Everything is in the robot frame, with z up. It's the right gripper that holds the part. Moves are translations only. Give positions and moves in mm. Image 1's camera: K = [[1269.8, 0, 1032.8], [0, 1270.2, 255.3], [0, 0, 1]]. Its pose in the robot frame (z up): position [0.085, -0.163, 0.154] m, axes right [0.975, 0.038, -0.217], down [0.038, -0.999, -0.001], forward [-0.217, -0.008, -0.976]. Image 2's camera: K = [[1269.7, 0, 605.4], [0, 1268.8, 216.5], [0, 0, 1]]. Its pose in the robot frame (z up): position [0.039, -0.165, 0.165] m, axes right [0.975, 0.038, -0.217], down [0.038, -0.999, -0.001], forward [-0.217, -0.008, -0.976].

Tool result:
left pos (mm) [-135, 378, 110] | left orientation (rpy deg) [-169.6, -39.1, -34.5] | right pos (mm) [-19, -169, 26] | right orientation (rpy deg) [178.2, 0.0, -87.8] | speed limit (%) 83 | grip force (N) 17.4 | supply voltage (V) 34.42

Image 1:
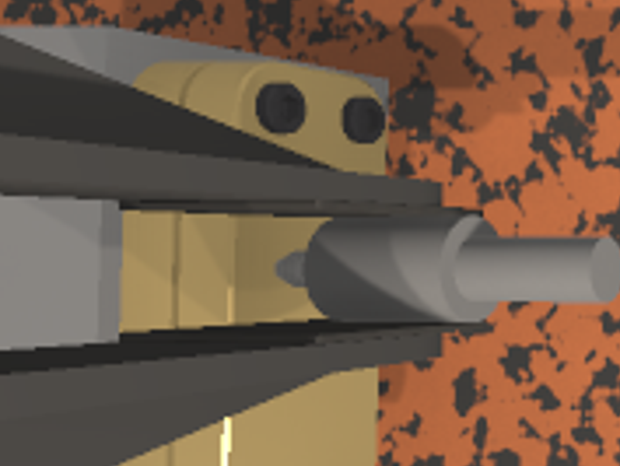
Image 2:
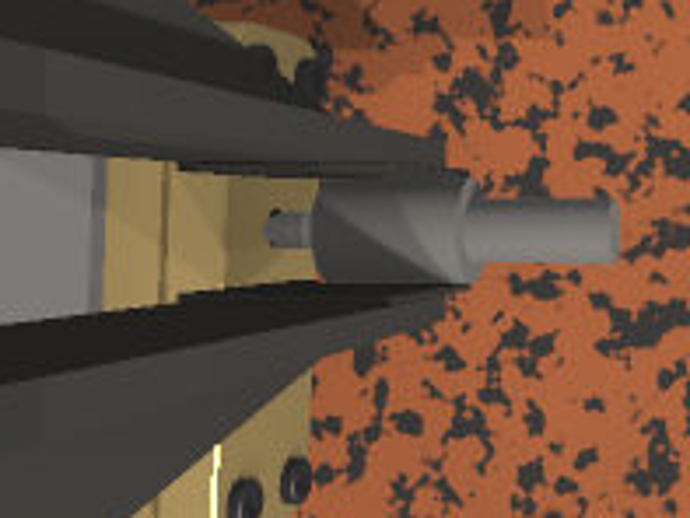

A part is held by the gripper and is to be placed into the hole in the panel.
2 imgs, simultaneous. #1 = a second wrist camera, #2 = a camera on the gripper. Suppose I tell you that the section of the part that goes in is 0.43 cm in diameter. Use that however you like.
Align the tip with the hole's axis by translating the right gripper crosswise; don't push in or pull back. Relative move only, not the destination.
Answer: [0, 0, -9]
